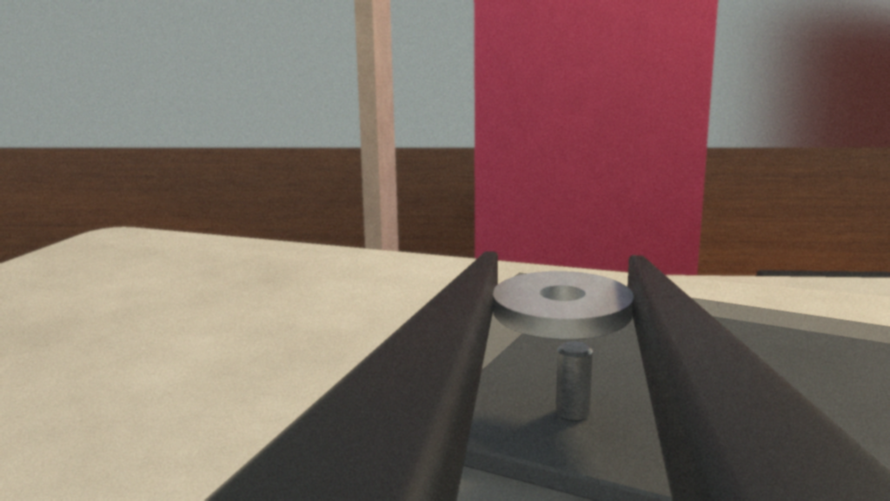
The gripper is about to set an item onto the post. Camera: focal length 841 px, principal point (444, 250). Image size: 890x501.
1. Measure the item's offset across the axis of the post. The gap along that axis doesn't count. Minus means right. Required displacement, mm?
-2.7 mm

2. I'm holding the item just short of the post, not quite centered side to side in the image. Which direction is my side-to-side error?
Leftward.
